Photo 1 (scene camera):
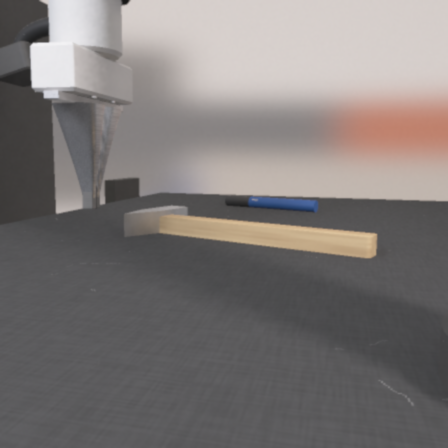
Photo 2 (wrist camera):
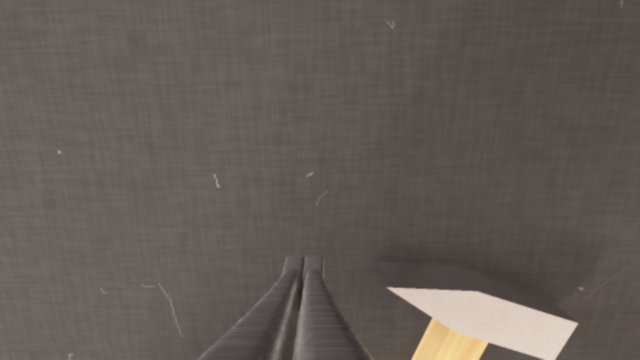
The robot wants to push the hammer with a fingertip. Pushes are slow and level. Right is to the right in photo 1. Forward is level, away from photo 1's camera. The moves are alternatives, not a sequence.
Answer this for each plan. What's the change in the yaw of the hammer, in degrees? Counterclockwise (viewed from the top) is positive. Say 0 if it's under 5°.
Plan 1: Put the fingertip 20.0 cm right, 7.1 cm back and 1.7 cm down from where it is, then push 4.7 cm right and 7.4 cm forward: 19
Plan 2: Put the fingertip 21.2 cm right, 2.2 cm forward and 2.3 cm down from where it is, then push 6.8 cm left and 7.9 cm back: -27
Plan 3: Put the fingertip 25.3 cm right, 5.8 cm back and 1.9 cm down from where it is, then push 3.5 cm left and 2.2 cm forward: 0
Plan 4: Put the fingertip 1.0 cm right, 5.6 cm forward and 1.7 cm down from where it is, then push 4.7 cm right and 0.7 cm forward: 0
